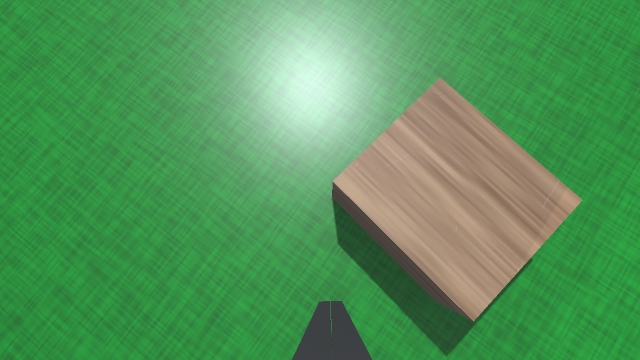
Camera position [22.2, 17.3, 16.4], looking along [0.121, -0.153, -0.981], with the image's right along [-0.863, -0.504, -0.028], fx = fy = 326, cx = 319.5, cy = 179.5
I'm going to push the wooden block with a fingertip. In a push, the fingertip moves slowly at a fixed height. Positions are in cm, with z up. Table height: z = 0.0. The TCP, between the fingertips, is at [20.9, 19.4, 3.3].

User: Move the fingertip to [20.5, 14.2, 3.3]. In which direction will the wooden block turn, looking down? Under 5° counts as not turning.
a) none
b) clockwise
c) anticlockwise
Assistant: b

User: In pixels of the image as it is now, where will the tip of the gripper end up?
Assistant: [406, 197]

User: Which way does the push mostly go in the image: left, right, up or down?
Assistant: up

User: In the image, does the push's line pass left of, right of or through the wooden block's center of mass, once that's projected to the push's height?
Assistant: Left of it
